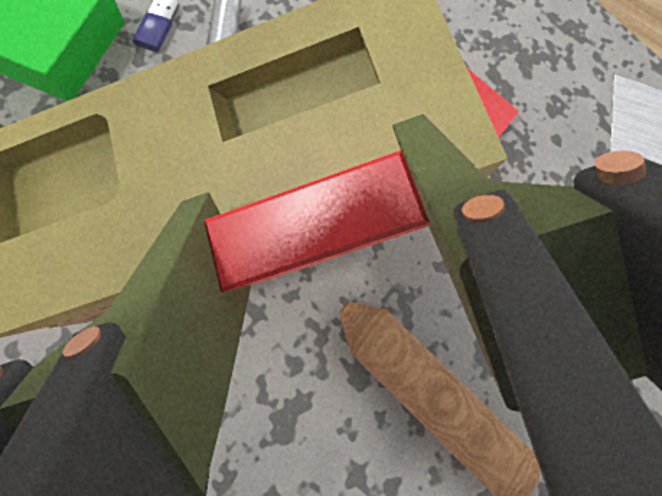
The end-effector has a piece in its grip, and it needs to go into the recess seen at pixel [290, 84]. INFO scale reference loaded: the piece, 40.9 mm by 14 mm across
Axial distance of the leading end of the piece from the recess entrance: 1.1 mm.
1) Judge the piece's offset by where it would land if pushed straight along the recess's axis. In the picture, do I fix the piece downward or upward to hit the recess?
Fix it upward in the picture.
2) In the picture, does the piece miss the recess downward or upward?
It misses downward in the picture.
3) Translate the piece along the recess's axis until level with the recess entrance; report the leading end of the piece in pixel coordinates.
(334, 225)
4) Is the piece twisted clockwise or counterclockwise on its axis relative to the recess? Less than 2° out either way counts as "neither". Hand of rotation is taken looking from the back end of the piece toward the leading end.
neither
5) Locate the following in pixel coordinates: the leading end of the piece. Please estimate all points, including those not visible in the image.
(333, 225)
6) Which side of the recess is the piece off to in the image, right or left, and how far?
Right, 11.2 mm
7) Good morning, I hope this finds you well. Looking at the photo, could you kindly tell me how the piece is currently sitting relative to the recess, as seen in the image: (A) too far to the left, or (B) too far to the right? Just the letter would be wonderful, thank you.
B
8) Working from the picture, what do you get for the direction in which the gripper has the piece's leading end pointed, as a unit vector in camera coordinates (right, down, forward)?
[0.21, 0.24, 0.95]
